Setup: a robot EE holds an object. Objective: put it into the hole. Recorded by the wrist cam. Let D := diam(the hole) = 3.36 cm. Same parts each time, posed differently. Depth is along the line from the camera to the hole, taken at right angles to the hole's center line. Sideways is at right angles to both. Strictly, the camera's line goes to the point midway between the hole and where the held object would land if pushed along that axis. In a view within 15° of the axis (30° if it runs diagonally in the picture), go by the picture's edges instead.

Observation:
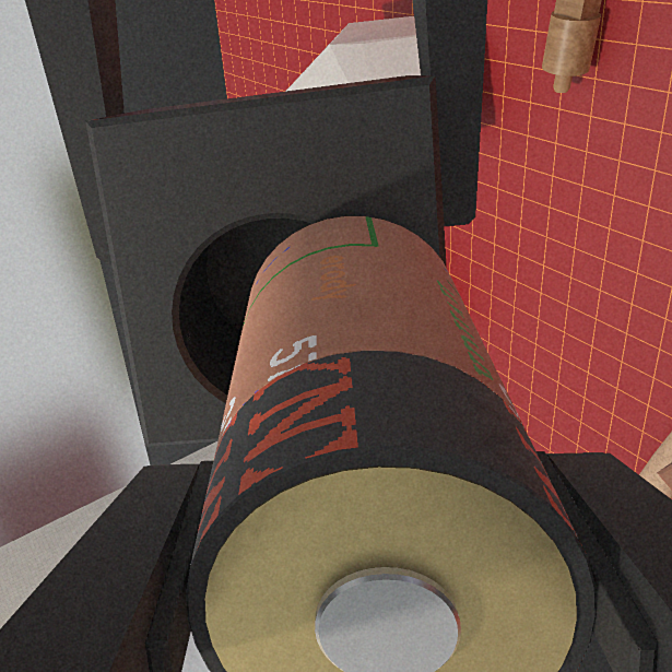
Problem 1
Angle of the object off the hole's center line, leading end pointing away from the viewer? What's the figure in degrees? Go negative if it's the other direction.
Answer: -5
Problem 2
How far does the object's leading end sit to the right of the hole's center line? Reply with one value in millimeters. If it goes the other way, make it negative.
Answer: 11.7
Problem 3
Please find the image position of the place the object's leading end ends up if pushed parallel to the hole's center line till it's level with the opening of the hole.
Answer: [350, 311]
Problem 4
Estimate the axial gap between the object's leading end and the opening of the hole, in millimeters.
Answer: 1.5 mm

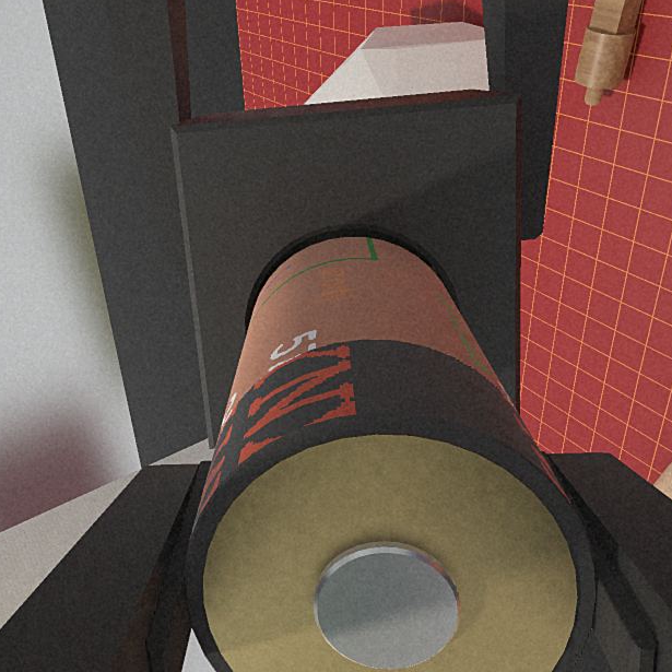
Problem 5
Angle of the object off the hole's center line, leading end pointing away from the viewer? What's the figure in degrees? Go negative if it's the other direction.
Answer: 0
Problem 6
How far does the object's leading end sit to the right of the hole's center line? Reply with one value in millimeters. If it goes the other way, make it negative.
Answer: 0.0
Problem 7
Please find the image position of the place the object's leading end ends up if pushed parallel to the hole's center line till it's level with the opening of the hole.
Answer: [351, 328]
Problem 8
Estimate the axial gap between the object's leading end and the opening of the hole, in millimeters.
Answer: 3.3 mm

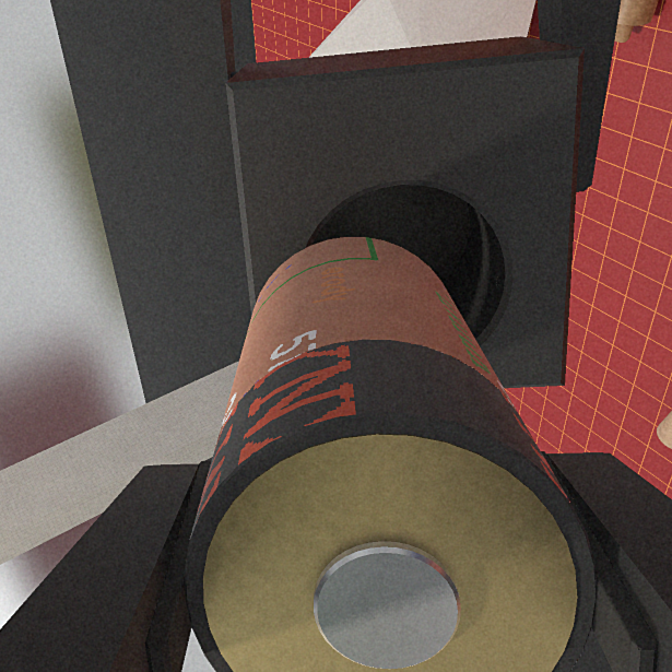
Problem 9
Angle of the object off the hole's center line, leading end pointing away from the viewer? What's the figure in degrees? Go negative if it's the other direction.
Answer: 5
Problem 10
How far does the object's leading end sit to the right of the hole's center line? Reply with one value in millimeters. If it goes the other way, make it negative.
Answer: -9.9
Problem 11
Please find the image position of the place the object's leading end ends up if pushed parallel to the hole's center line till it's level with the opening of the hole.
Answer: [350, 314]
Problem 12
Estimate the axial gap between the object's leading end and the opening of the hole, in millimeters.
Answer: 8.6 mm

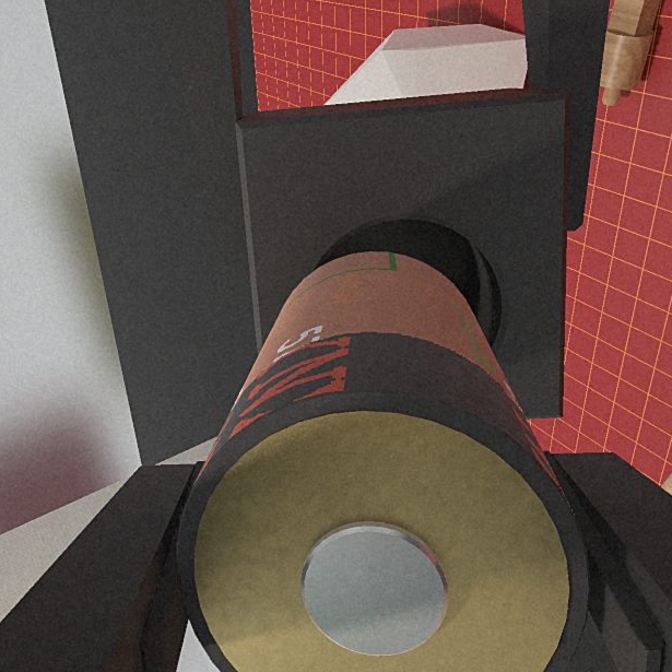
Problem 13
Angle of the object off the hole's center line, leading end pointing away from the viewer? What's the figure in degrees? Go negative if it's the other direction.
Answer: 5
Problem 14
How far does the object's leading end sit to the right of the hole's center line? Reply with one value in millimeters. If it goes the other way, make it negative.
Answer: -6.3
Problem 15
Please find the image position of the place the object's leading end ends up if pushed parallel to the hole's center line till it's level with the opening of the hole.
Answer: [370, 328]
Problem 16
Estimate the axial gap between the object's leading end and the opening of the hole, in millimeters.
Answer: 11.1 mm

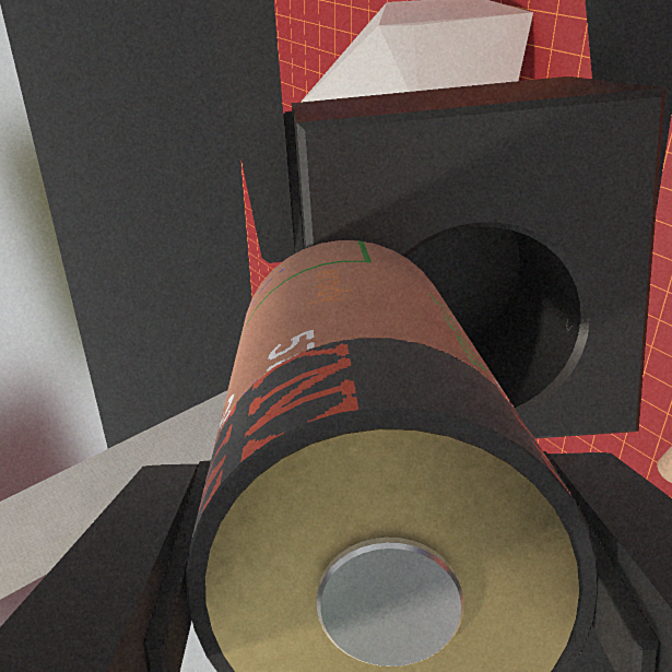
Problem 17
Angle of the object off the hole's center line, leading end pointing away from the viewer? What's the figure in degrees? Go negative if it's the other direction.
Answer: 4
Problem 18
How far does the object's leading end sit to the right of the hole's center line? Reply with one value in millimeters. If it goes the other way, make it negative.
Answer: -19.8
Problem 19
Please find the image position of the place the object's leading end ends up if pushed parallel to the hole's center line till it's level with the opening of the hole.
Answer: [344, 336]
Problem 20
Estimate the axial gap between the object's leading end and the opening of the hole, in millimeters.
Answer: 1.1 mm

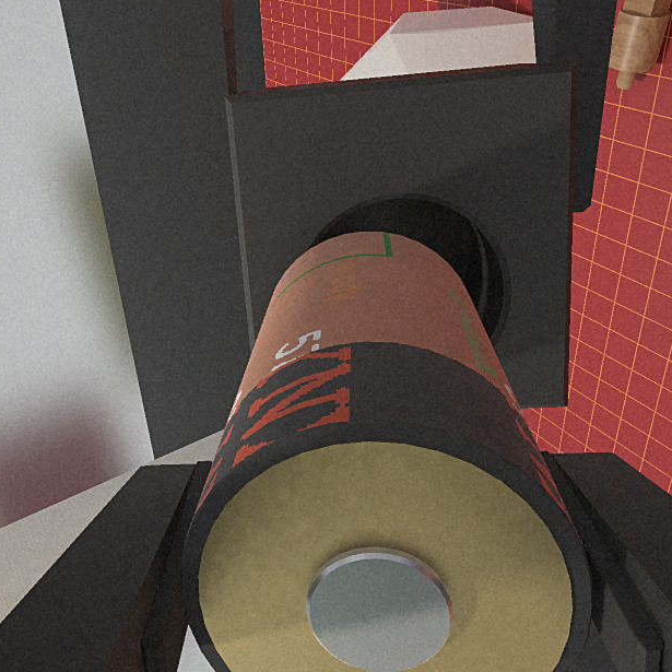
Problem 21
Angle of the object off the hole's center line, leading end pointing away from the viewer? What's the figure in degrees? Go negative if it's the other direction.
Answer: 0
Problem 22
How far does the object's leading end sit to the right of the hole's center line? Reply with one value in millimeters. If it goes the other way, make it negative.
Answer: -6.3
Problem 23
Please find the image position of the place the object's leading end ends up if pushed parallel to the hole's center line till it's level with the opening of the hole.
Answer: [366, 316]
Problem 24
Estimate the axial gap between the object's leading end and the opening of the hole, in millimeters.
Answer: 6.8 mm

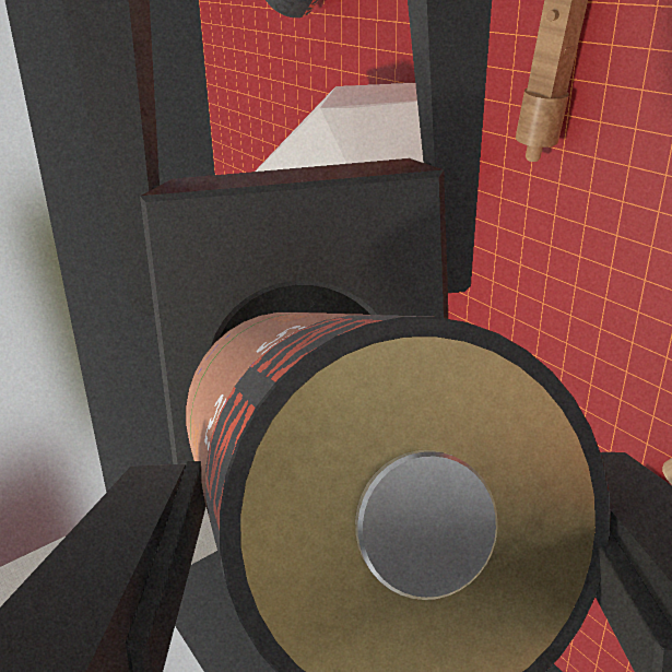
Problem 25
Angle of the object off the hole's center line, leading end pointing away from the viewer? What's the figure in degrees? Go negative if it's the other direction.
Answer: 15
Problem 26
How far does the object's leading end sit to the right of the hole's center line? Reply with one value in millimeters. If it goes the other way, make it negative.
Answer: -2.8
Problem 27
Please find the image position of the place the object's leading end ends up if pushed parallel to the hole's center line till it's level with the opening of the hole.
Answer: [286, 376]
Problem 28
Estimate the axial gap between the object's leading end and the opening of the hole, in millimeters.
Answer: 16.8 mm

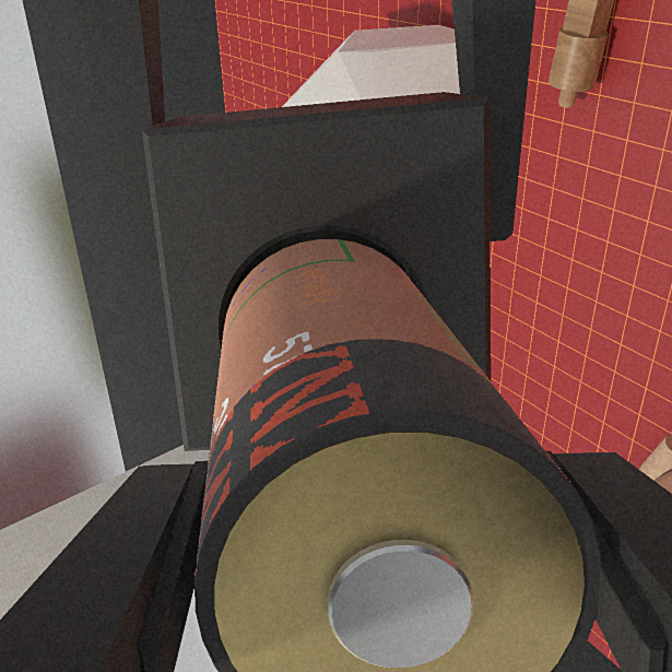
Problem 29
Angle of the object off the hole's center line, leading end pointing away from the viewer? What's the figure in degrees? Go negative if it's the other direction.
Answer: 0
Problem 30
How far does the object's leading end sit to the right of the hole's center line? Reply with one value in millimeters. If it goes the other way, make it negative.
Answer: 0.1
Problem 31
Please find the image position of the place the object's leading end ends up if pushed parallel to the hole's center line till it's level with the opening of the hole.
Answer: [324, 330]
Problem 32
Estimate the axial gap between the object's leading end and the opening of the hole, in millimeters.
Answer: 3.8 mm
